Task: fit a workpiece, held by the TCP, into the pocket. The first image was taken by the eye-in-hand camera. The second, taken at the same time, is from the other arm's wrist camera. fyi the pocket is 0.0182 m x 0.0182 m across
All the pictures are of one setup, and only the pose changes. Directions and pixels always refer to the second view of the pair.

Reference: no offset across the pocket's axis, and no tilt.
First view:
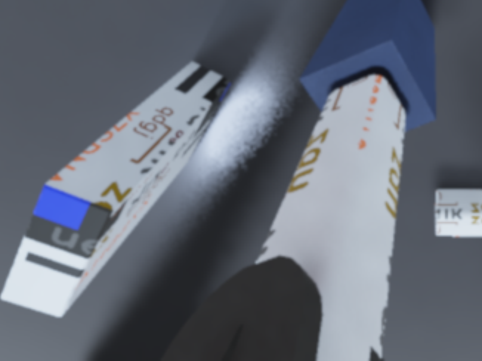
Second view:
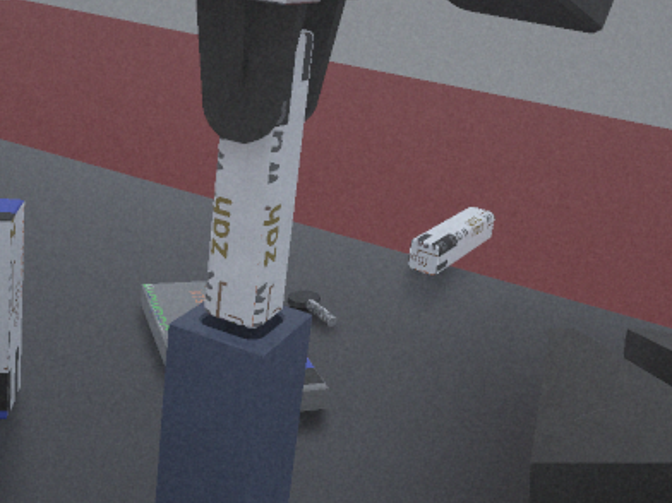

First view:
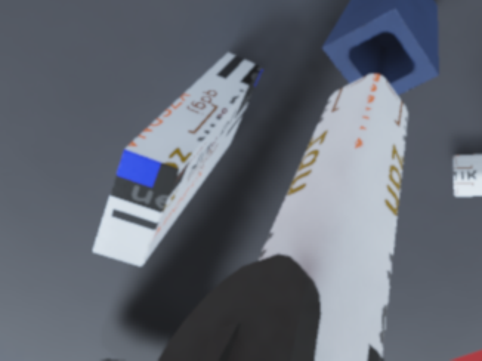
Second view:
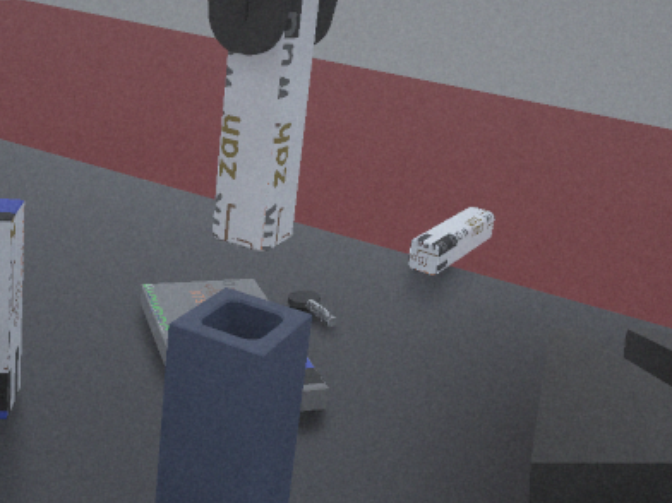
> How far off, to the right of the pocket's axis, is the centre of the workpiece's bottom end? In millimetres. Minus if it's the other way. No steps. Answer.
0.3
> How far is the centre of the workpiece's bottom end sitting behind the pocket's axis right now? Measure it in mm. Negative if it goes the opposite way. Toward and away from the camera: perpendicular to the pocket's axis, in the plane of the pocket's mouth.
0.2
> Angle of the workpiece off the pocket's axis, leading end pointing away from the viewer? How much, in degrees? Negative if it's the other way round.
0
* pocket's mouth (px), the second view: [243, 318]
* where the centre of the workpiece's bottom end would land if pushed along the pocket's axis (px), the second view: [244, 317]

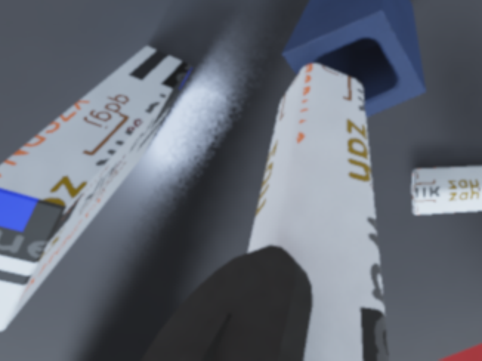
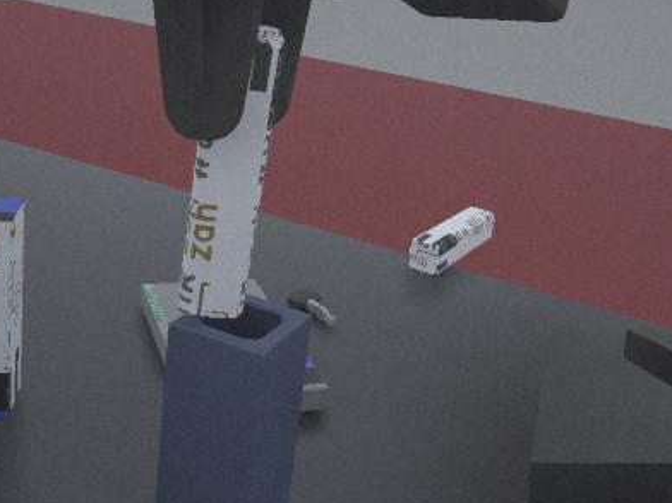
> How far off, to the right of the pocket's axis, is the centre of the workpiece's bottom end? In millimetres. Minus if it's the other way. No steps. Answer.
-9.3
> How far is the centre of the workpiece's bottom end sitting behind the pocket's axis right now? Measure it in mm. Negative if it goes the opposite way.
4.7
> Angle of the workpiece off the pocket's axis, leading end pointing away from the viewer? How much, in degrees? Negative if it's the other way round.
6
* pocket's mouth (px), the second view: [243, 318]
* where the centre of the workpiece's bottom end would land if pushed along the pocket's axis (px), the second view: [209, 307]
